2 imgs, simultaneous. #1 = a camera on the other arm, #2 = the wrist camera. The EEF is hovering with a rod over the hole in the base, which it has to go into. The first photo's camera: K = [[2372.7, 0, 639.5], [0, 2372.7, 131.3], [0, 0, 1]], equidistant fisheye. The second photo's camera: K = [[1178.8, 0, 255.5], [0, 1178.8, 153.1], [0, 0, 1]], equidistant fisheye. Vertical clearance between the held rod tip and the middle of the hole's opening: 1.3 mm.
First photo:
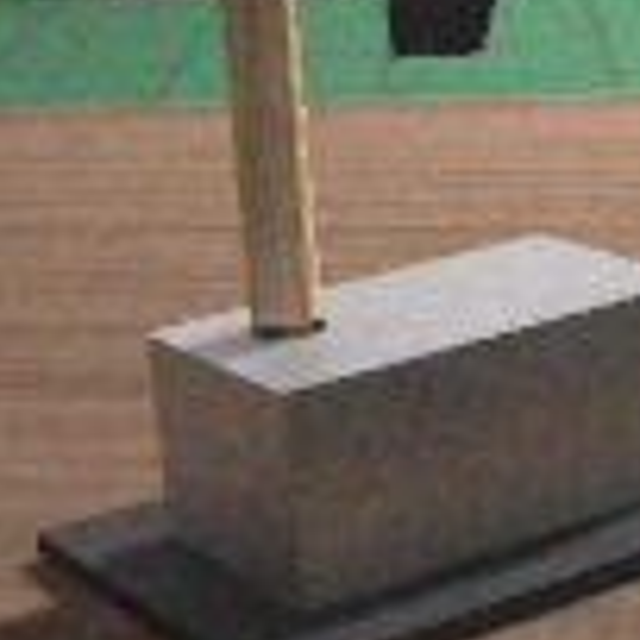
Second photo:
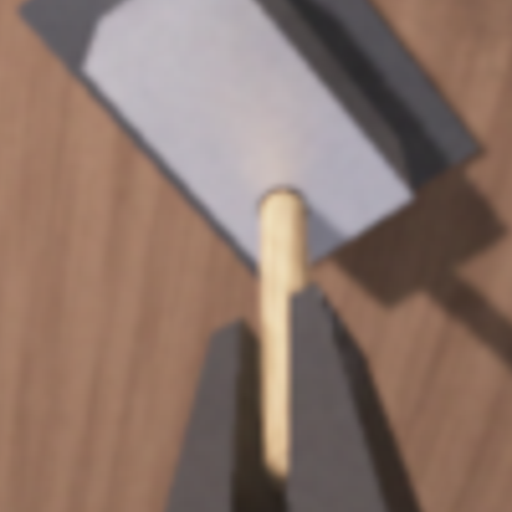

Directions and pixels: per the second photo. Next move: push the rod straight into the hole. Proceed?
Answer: Yes. It's lined up and straight, so guide it straight in.
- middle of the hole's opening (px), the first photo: x=285, y=328
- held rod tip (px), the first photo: x=285, y=316
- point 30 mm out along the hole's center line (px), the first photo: x=259, y=52
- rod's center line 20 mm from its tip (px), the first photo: x=268, y=133
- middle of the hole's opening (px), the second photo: x=283, y=209
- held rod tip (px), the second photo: x=283, y=212
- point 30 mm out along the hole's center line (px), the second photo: x=287, y=305
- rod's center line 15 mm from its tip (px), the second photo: x=285, y=257
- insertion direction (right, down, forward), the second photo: [0.00, -0.44, 0.90]
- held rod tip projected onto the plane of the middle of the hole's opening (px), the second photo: x=283, y=208
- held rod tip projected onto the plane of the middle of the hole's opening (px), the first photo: x=286, y=327
